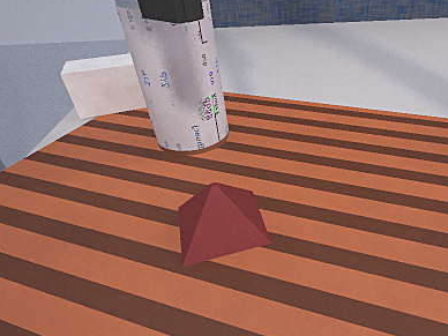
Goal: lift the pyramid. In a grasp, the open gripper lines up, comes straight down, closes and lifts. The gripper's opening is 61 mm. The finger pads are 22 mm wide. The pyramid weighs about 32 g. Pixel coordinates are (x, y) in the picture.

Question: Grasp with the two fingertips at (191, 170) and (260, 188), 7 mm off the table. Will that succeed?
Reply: No
